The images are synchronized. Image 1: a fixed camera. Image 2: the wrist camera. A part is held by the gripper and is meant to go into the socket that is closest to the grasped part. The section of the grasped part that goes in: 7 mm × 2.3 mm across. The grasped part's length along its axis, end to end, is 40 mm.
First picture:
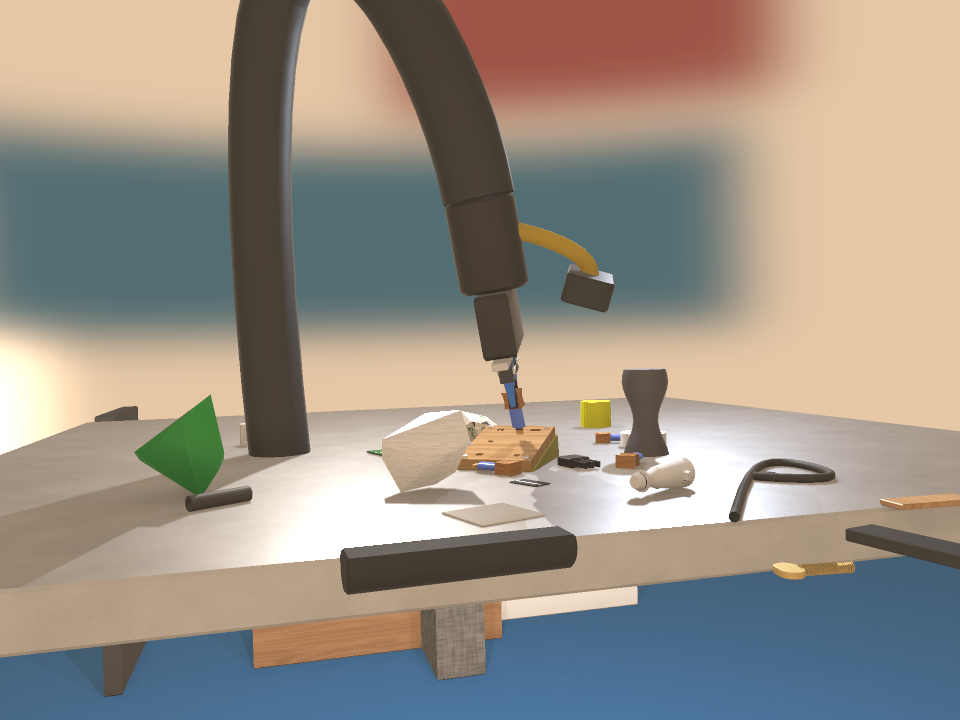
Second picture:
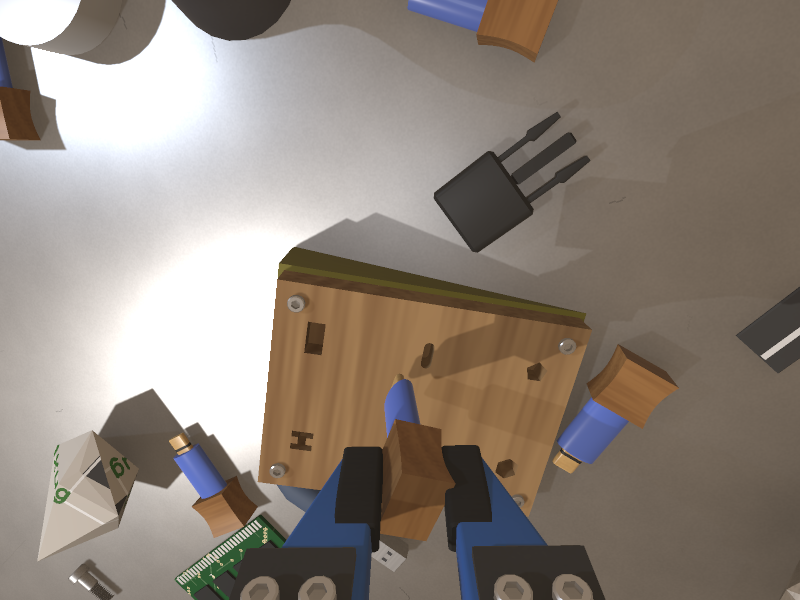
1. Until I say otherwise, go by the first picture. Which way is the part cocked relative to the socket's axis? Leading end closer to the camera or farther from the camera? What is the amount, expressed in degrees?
Farther, 3°

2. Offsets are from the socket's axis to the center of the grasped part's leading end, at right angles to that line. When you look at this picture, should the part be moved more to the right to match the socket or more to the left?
right

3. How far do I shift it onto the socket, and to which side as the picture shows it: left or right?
4.8 mm to the right

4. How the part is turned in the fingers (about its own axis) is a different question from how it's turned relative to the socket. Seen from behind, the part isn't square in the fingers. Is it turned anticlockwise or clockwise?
clockwise

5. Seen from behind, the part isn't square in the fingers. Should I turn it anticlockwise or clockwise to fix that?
anticlockwise

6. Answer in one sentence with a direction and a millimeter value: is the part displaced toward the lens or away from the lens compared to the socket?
It is displaced 9.1 mm away from the lens.

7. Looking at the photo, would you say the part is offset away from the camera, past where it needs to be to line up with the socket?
Yes

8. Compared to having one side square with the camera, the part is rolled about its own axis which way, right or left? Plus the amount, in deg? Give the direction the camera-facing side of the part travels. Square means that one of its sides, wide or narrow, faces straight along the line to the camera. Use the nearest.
Hard to tell from this view: probably between 46° left and 11° right. A closer look or another angle would help.

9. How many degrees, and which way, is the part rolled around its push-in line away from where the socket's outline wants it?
9° clockwise.

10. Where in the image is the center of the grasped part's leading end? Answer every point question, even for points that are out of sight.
(520, 433)

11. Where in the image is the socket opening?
(526, 442)

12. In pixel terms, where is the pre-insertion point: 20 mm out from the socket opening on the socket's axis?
(524, 419)

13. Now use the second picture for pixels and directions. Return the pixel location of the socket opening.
(427, 355)

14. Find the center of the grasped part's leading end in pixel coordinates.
(396, 384)

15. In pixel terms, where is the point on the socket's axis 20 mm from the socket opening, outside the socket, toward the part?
(434, 394)

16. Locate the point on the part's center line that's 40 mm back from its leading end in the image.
(414, 508)

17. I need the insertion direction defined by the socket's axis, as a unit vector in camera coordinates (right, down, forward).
[-0.02, -0.33, 0.94]

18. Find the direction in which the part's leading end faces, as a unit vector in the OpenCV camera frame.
[-0.08, -0.42, 0.90]

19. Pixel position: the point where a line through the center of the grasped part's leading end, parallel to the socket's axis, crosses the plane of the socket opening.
(396, 375)

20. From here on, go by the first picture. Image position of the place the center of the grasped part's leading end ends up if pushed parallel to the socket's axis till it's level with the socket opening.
(520, 438)
